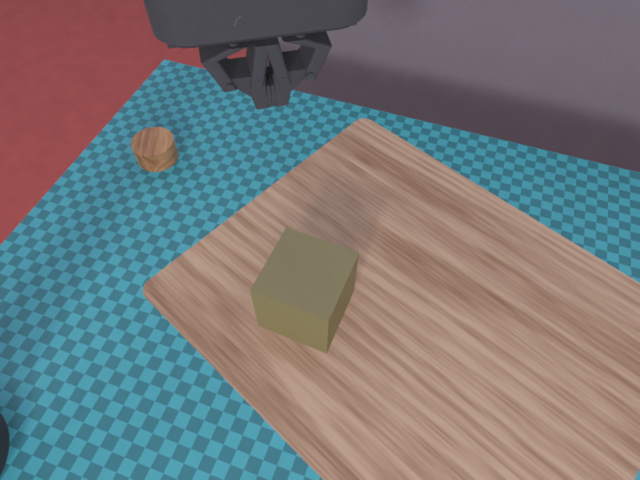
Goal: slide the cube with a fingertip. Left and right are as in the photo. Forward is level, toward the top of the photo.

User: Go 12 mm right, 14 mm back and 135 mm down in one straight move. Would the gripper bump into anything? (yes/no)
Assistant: yes
